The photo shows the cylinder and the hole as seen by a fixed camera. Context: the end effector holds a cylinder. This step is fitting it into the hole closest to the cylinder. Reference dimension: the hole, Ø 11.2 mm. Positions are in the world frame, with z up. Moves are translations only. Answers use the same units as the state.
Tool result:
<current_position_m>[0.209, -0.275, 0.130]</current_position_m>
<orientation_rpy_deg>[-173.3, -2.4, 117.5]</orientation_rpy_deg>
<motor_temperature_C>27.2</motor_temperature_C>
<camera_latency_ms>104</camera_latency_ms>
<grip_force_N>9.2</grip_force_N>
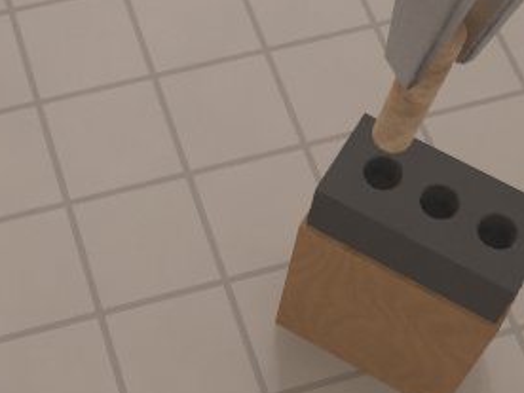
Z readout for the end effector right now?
0.130
